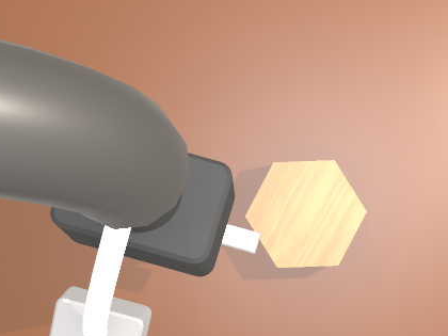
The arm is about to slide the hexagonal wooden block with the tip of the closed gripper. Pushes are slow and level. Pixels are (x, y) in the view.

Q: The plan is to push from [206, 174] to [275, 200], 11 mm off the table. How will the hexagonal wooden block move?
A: It slides along with almost no turn.
